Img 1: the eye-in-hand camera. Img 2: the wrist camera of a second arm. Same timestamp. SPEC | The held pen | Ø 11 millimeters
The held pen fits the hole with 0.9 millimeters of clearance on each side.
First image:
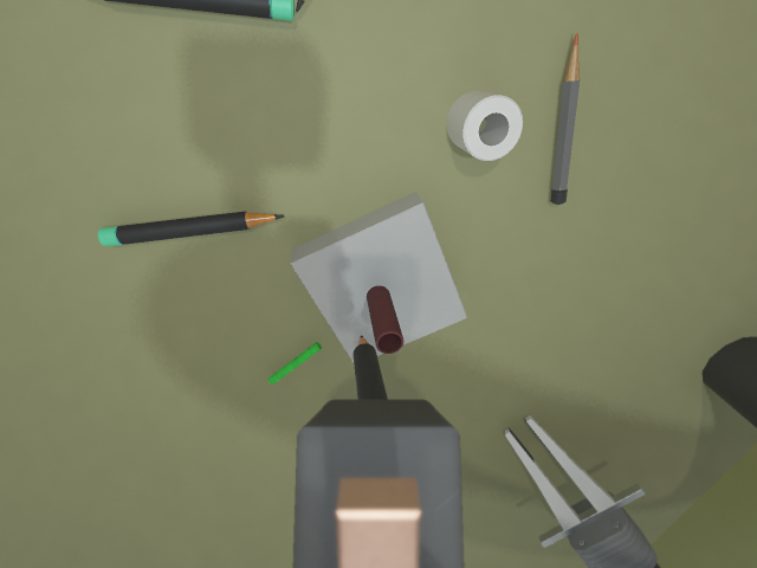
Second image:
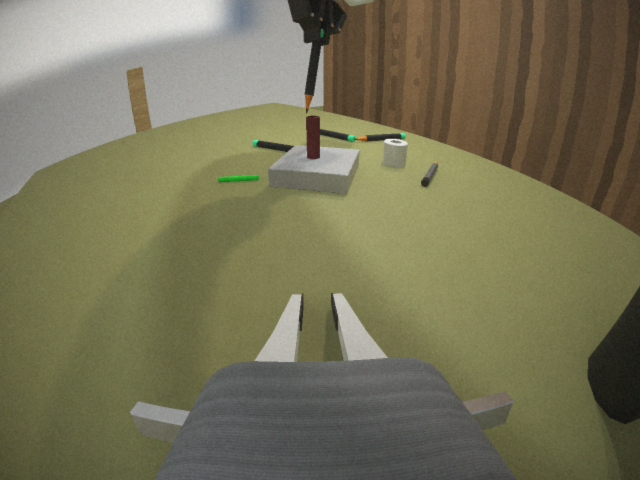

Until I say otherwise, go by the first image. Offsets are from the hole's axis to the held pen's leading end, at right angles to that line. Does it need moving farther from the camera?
Yes.
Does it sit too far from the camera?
No.
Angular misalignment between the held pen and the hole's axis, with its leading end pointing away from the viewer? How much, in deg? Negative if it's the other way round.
14.8
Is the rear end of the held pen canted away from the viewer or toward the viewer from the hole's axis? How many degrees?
14.8 degrees toward
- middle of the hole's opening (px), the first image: [389, 343]
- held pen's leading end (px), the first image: [361, 336]
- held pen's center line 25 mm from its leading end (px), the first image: [365, 357]
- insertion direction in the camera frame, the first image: [-0.13, -0.50, 0.86]
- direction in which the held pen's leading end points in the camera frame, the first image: [-0.11, -0.26, 0.96]
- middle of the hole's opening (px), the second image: [312, 116]
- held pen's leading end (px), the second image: [306, 113]
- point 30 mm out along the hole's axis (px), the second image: [312, 90]
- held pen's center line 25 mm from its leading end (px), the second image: [309, 92]
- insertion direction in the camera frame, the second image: [0.01, 0.82, 0.57]
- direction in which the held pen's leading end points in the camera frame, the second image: [-0.14, 0.91, 0.38]
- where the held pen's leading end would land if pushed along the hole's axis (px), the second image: [306, 114]
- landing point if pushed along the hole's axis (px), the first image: [361, 334]
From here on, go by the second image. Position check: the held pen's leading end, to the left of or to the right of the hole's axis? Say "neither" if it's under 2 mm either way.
left
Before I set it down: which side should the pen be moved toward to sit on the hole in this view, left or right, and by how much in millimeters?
Right, 7 millimeters
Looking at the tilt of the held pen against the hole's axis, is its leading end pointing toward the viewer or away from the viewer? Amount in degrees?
12.0 degrees toward
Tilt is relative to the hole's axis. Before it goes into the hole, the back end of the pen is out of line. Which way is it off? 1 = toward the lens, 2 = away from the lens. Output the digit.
2
